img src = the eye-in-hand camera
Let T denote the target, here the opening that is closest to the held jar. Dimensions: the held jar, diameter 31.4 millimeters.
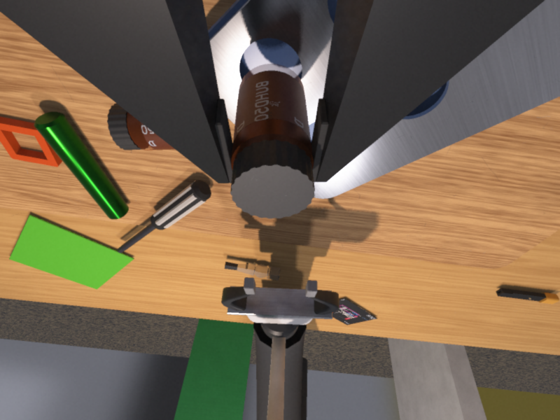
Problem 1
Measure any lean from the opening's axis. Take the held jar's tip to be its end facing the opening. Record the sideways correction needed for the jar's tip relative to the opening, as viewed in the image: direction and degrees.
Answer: Right, 6.3°
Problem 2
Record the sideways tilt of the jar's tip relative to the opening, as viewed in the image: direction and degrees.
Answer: Left, 6.3°
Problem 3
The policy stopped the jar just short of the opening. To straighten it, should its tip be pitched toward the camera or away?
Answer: Its tip should be pitched away from the camera.
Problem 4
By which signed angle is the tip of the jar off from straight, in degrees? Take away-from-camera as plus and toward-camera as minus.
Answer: -2.5°
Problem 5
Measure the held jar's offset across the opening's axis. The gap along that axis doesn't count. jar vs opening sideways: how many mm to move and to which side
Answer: 2.5 mm, left
